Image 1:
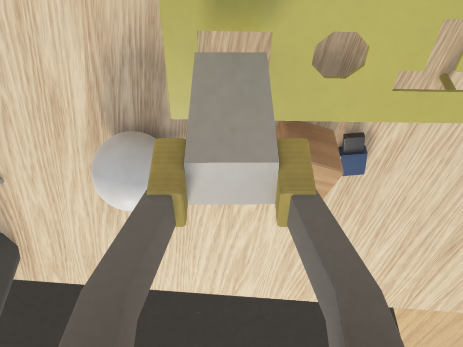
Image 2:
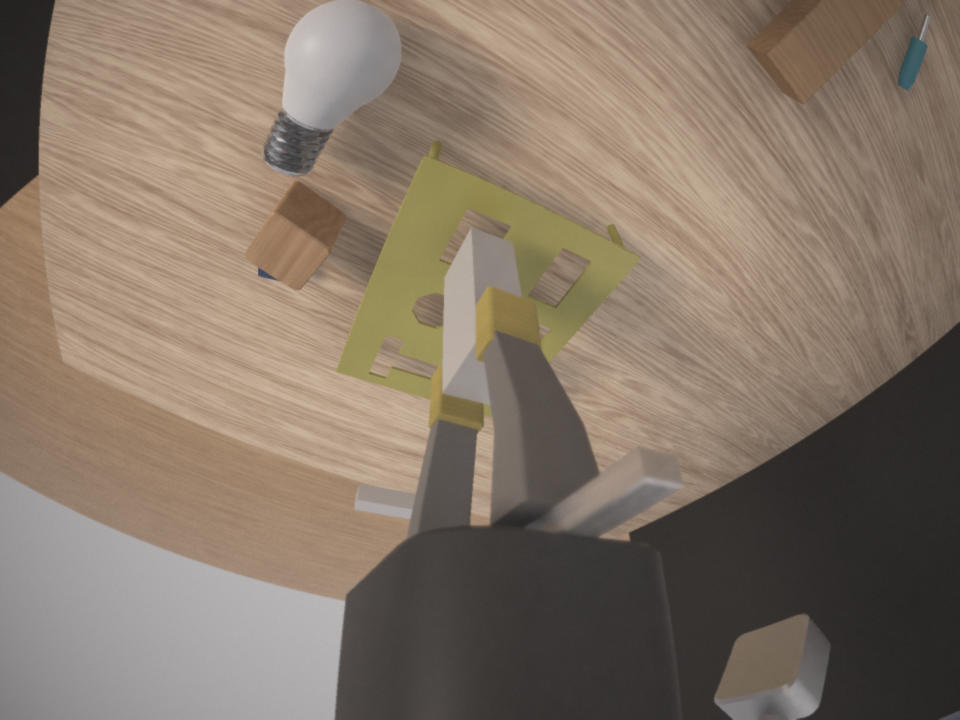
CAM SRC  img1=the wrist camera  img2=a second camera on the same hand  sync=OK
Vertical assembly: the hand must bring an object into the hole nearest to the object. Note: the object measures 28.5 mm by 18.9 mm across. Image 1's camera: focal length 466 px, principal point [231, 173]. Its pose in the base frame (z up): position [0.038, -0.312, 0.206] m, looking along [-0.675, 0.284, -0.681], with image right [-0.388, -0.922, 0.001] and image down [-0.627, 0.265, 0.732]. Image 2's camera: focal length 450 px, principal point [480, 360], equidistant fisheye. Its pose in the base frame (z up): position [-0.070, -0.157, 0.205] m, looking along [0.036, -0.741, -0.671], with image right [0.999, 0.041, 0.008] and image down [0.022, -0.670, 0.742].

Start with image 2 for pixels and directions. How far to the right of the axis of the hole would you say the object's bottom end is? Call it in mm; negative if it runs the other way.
1.2

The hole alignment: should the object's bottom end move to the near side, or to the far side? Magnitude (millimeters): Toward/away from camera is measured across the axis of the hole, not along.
far side, 1.1 mm

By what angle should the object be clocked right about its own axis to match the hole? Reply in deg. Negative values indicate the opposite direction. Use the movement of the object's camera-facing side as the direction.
1

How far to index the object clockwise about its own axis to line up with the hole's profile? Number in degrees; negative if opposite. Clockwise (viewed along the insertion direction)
1

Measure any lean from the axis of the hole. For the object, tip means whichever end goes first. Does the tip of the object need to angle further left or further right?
Further right
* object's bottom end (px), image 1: [230, 72]
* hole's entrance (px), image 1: [234, 54]
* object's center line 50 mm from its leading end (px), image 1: [231, 155]
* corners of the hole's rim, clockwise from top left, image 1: [197, 30], [272, 32], [268, 75], [198, 74]
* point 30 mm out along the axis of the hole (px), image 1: [234, 97]
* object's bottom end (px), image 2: [477, 260]
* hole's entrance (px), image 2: [474, 243]
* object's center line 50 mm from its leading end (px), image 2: [483, 346]
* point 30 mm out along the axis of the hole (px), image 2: [474, 284]
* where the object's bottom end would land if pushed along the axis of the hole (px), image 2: [477, 241]
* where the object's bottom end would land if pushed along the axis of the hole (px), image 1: [230, 52]
